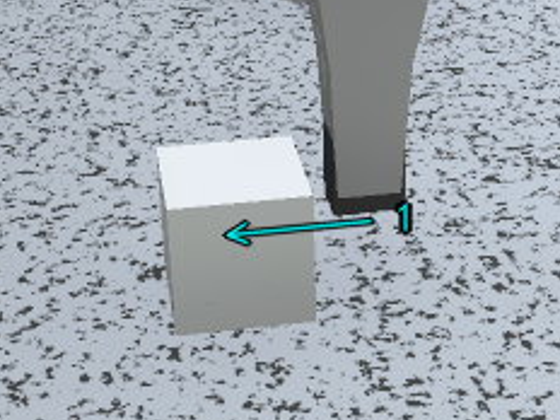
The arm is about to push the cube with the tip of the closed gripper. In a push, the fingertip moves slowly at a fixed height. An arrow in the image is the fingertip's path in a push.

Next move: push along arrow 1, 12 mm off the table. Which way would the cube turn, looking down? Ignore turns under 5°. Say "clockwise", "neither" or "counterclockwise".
counterclockwise
